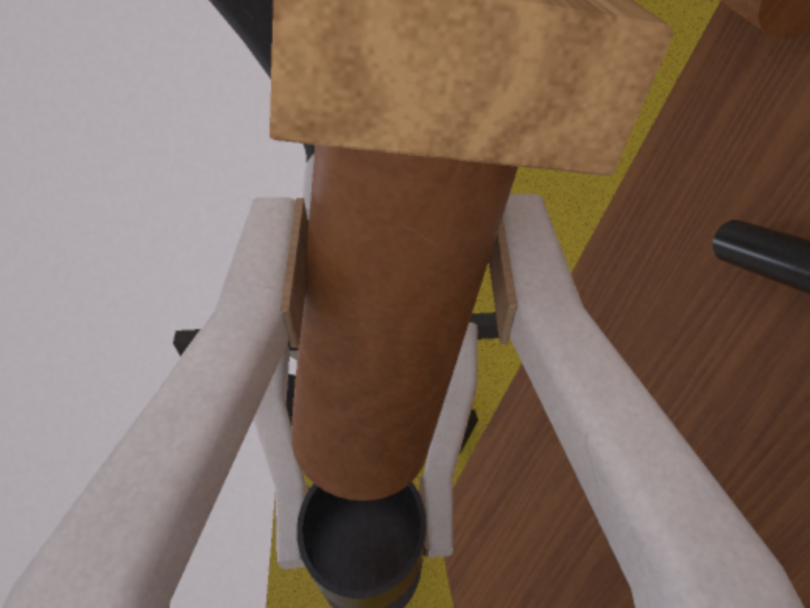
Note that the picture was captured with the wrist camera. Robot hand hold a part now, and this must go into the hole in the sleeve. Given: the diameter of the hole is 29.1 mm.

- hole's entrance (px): (361, 523)
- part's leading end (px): (361, 434)
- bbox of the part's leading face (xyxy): [291, 380, 428, 499]
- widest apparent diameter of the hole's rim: 129 px
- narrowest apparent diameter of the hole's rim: 116 px
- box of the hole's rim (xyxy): [302, 463, 420, 591]
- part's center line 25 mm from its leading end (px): (379, 341)
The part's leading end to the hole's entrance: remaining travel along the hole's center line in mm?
Can't tell exactly from nearly end-on: about 43 to 61 mm. A side view would help.
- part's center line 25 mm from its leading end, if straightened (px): (351, 373)
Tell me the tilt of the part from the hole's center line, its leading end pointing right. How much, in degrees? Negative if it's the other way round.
-9
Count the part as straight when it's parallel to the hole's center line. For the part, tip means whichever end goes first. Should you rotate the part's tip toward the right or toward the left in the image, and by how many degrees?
Toward the right, 9°
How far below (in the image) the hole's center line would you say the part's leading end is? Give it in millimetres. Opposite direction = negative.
-4
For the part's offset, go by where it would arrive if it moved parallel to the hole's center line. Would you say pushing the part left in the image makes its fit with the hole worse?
No
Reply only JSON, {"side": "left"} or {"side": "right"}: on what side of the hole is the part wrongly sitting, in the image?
{"side": "right"}
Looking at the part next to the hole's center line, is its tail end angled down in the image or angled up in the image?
up
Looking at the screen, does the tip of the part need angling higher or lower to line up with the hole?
Higher
